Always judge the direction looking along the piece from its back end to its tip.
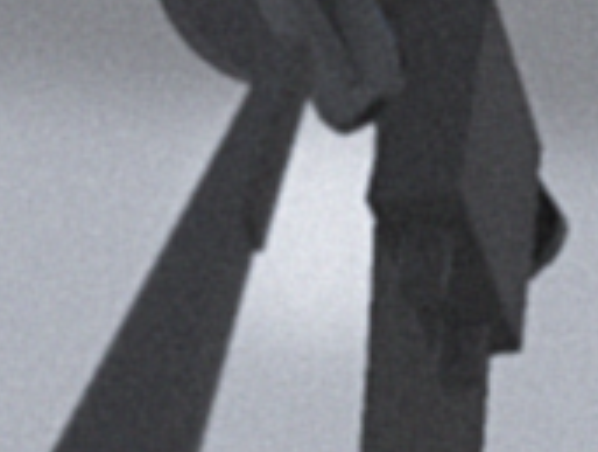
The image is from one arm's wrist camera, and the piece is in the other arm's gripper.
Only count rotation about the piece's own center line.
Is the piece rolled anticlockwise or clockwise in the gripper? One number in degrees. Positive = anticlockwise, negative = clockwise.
24
